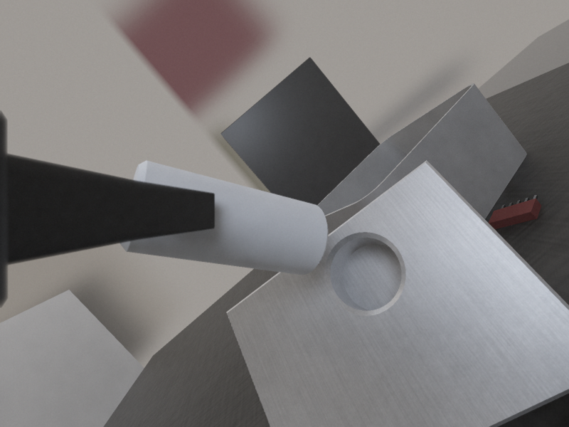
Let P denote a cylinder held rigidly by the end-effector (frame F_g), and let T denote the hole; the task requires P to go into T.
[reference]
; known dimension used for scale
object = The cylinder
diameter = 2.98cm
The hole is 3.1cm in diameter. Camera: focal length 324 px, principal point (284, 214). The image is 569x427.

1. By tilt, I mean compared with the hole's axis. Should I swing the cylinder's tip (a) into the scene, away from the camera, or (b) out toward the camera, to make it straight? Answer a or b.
a
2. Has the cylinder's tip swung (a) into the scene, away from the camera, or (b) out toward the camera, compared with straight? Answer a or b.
b
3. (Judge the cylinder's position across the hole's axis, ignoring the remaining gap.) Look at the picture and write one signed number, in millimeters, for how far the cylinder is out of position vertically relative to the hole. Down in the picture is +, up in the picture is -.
-4.6 mm
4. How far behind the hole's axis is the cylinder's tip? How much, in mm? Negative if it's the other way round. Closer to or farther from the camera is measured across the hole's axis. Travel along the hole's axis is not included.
20.9
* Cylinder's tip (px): (309, 239)
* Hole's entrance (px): (362, 272)
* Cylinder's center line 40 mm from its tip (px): (218, 221)
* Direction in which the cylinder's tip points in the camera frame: [0.86, 0.20, 0.47]
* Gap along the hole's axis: 15.8 mm
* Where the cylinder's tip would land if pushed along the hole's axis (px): (324, 246)
